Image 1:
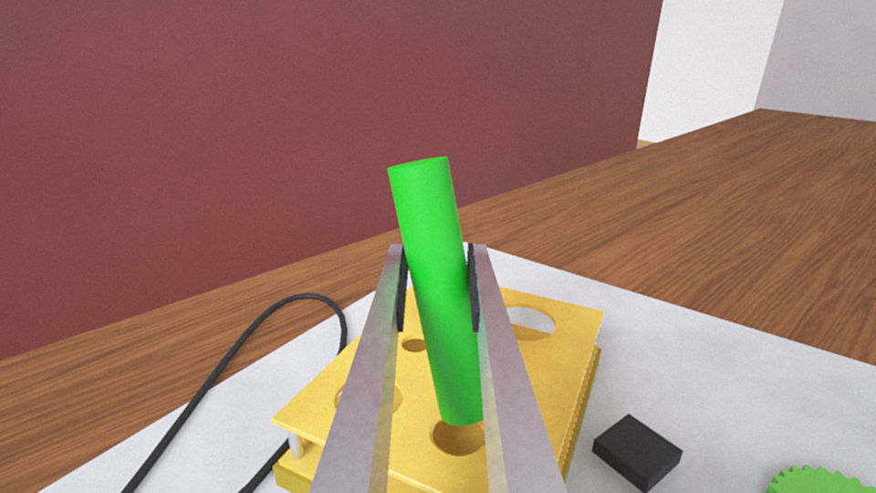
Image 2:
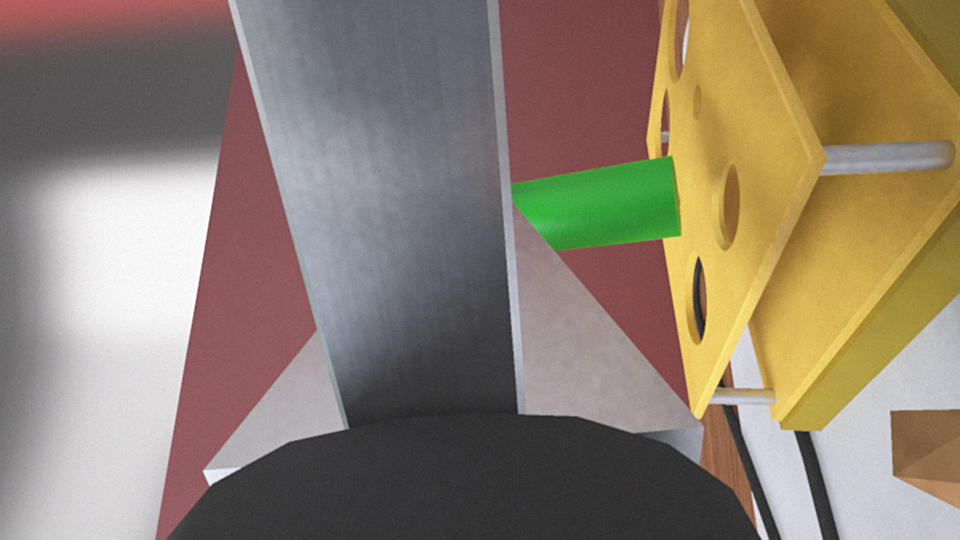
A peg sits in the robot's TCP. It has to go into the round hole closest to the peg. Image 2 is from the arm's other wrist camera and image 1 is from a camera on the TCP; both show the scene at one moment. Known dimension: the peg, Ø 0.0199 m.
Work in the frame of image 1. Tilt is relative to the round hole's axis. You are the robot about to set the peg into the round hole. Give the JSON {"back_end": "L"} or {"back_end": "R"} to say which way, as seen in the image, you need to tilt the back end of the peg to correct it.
{"back_end": "R"}
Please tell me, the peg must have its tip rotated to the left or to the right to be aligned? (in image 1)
To the left.
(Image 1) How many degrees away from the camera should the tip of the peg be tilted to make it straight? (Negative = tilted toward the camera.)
11°
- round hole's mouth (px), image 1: (458, 431)
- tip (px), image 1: (466, 409)
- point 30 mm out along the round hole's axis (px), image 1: (460, 369)
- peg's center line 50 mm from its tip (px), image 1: (441, 283)
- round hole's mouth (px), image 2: (724, 203)
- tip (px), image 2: (676, 196)
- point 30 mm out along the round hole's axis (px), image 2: (598, 208)
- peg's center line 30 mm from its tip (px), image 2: (558, 213)
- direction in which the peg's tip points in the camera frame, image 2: [0.91, -0.10, -0.41]
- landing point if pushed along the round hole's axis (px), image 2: (725, 194)
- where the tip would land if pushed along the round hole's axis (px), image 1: (465, 431)
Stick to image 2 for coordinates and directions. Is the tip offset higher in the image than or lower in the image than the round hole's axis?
higher
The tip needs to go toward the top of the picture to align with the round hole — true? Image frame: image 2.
no
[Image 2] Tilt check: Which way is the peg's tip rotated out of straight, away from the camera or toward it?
The tip is rotated 14° toward the camera.
